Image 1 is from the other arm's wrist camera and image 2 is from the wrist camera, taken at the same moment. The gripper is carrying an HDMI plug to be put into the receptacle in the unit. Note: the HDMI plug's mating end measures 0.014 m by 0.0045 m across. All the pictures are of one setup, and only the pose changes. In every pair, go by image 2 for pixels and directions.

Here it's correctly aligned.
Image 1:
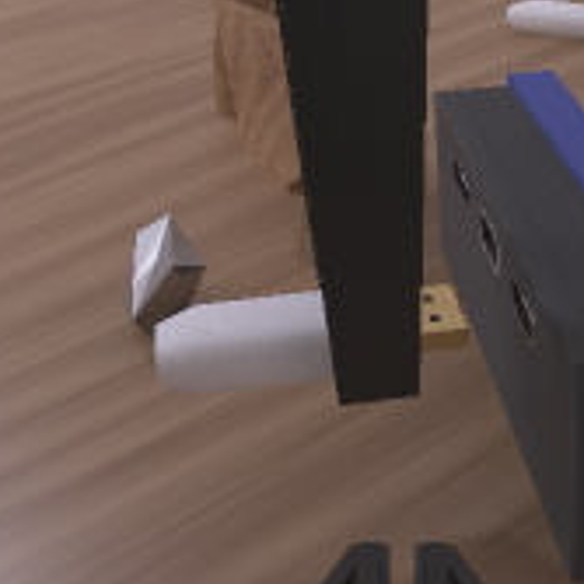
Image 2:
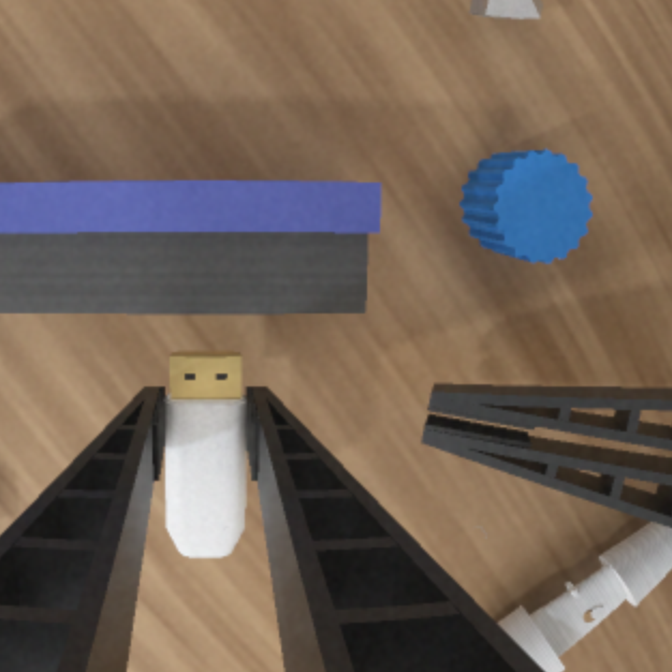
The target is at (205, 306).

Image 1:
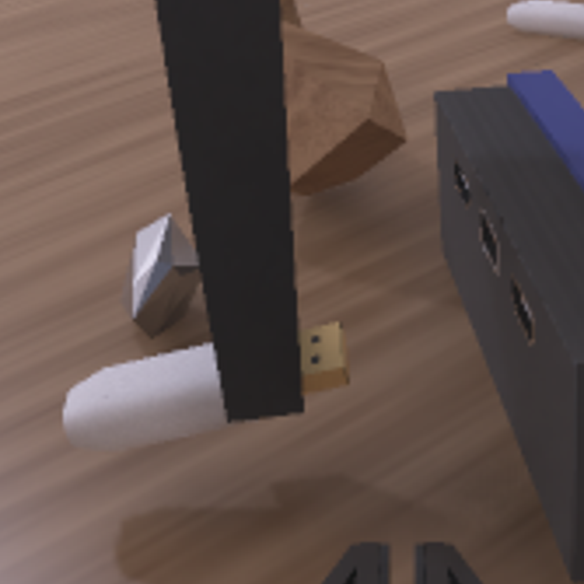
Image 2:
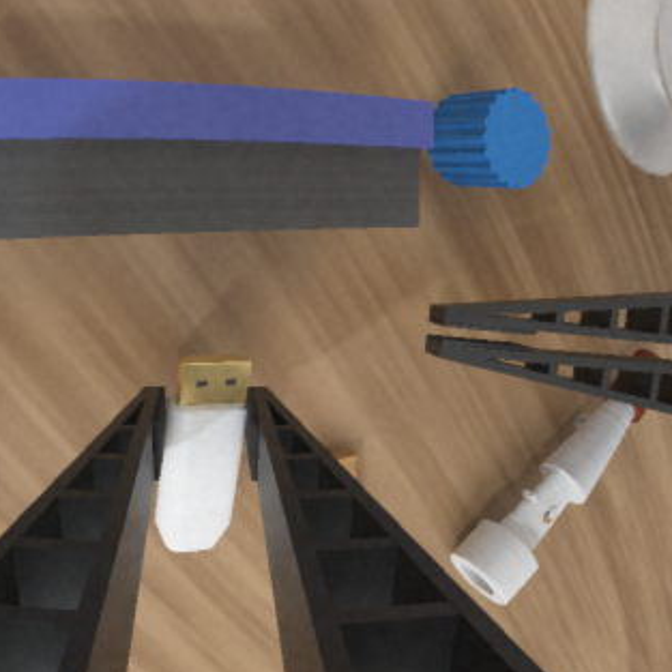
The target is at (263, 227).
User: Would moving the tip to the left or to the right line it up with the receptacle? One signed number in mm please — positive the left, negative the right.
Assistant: -9
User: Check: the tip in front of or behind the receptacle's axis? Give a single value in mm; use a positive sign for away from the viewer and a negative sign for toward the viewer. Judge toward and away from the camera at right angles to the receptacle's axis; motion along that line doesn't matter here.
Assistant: 4
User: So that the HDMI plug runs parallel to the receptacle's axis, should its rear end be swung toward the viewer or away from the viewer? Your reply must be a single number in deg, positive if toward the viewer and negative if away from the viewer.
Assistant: 6.6
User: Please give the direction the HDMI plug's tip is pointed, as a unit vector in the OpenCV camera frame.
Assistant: [0.12, -0.96, -0.25]
